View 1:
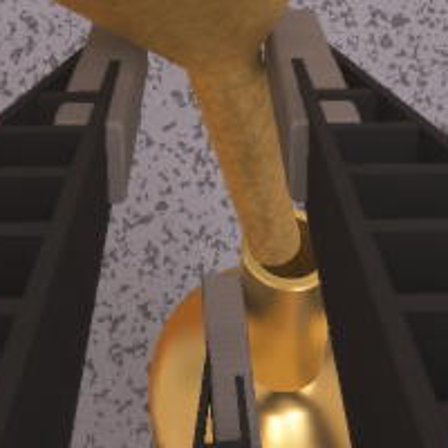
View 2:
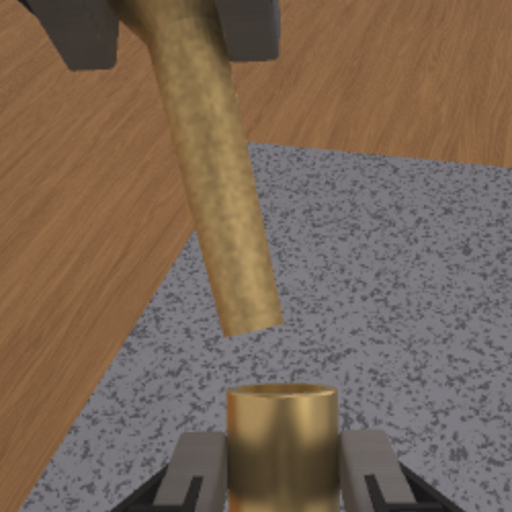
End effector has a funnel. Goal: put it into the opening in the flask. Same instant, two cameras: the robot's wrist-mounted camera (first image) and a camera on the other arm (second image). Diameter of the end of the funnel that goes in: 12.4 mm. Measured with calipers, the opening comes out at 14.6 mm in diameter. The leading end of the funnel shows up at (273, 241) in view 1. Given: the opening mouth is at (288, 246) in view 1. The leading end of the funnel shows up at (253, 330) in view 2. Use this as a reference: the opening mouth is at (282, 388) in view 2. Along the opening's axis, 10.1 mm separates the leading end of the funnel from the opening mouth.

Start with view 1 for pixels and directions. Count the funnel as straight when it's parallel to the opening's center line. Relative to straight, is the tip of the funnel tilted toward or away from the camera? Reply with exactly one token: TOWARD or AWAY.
AWAY

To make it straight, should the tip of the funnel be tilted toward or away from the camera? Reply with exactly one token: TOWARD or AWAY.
TOWARD

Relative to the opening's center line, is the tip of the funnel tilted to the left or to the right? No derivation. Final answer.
Right

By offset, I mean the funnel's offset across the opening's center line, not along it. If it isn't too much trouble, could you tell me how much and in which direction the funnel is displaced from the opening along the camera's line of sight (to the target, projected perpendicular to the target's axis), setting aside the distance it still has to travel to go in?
7.1 mm toward the camera
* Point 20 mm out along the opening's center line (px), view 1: (293, 175)
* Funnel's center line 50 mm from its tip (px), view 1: (217, 38)
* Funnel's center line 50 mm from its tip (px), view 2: (181, 22)
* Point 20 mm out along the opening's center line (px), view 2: (280, 270)
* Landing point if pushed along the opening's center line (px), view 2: (255, 393)
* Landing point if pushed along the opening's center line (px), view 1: (272, 276)
